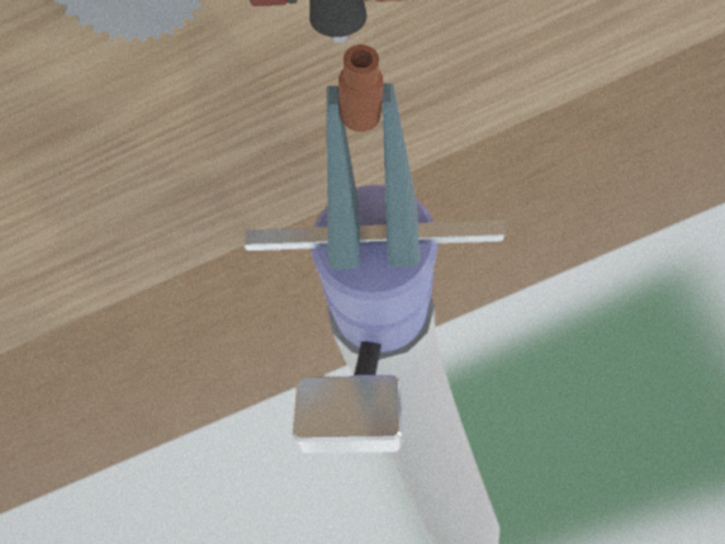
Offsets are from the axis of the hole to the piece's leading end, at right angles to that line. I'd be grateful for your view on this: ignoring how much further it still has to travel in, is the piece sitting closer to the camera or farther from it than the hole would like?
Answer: farther

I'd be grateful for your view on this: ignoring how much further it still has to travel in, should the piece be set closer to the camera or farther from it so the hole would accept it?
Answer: closer

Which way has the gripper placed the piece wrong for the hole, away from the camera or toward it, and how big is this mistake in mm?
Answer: Away from the camera, 1.0 mm.

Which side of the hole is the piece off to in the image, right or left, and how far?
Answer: Left, 5.4 mm

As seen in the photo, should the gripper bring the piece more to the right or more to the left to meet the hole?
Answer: It should bring it more to the right.

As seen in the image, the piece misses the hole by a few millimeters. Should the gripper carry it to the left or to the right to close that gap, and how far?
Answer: To the right, 5.4 mm

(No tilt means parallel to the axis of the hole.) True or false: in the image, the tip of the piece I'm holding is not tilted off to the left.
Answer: True

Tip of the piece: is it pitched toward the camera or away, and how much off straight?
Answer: Toward, 5°

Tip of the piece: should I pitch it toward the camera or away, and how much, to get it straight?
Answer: Away, 5°
